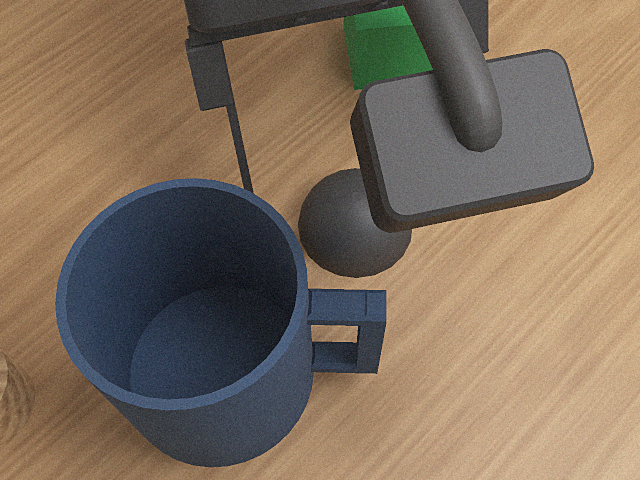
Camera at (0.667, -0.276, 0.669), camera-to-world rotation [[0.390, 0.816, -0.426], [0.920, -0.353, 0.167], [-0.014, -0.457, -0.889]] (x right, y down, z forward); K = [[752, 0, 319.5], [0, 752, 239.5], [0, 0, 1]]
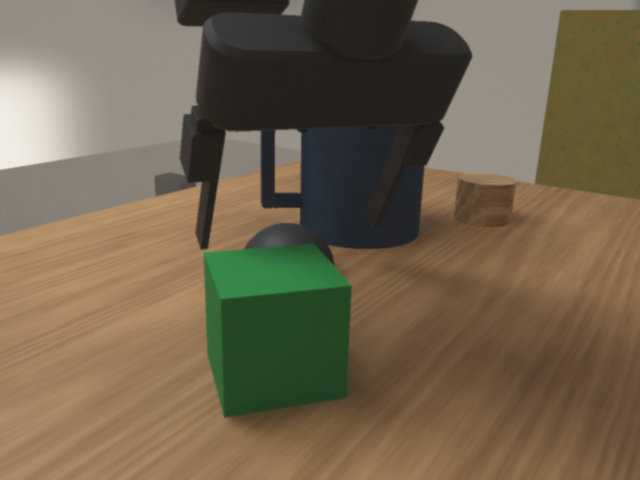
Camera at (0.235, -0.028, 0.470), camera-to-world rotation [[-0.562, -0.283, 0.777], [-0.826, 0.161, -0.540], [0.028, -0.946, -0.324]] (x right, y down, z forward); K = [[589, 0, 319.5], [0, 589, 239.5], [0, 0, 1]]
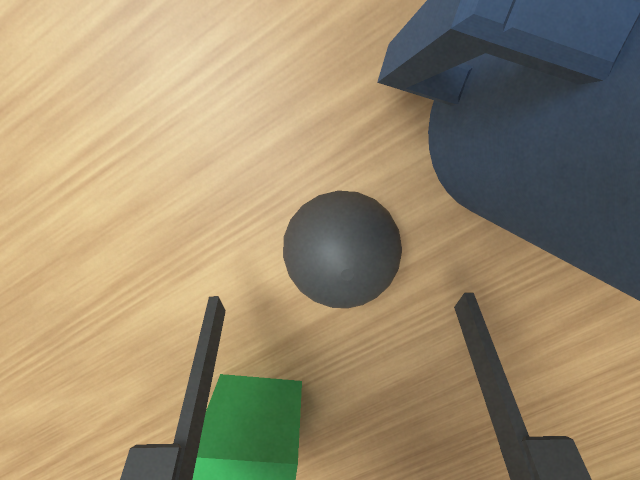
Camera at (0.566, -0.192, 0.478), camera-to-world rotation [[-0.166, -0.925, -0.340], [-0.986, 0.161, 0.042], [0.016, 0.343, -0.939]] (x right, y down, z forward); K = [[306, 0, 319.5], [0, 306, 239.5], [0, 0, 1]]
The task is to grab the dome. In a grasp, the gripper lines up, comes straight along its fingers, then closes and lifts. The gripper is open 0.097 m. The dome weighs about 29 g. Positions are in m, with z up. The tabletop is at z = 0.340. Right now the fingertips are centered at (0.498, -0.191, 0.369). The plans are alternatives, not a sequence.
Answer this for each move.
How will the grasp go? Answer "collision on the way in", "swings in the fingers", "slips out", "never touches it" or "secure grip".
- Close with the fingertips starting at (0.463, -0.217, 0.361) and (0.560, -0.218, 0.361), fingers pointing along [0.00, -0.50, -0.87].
slips out
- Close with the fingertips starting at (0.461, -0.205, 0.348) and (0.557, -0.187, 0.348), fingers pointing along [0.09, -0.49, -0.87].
secure grip
